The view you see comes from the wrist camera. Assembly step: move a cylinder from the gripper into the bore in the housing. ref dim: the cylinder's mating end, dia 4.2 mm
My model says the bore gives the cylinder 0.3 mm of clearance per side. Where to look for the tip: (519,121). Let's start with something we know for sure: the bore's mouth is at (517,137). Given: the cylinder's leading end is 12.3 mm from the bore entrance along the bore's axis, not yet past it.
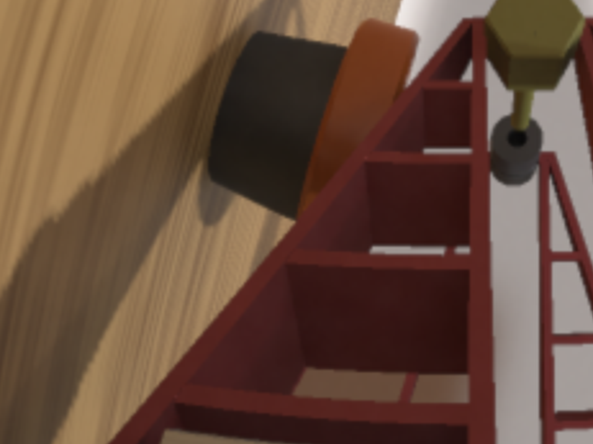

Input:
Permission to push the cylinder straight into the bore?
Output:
Yes. It's lined up and straight, so push it straight in.
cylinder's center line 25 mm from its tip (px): (525,81)
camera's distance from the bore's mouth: 19.6 cm
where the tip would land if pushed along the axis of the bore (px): (517,137)
